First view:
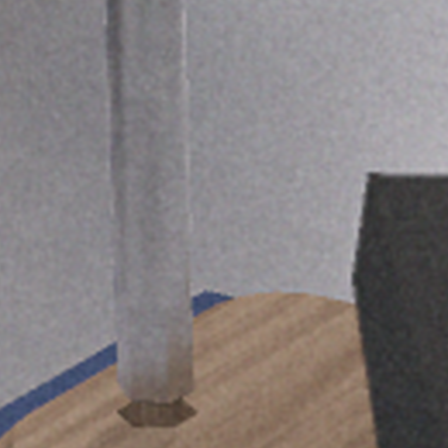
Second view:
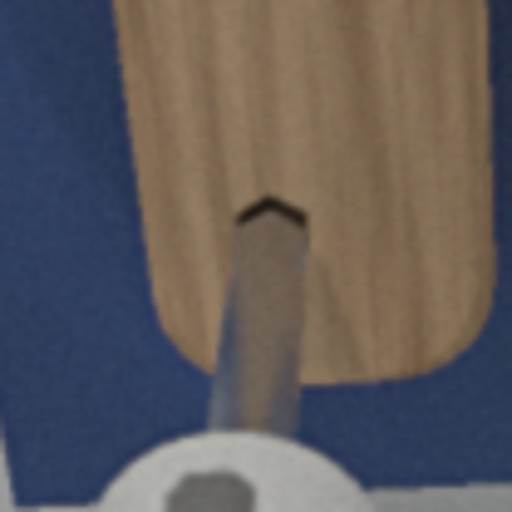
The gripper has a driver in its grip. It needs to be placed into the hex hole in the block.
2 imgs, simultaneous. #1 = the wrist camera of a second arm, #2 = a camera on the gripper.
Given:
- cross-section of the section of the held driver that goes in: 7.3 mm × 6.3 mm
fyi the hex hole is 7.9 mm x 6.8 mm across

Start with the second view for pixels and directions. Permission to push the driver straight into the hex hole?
Not yet. Roll the driver 6° counterclockwise, as seen from its tail end. Then push it straight in.
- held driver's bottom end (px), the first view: (156,392)
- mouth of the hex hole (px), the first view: (157,412)
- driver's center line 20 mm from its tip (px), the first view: (150,195)
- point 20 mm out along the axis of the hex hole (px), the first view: (151,216)
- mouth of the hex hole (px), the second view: (271,233)
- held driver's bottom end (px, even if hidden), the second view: (270,245)
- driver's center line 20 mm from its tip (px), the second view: (259,354)
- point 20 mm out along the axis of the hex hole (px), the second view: (260,341)
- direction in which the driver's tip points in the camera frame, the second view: [0.05, -0.66, 0.75]
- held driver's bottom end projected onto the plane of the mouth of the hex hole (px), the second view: (271,234)
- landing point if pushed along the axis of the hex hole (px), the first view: (156,412)
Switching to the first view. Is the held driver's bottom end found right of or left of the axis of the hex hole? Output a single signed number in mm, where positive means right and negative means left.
0
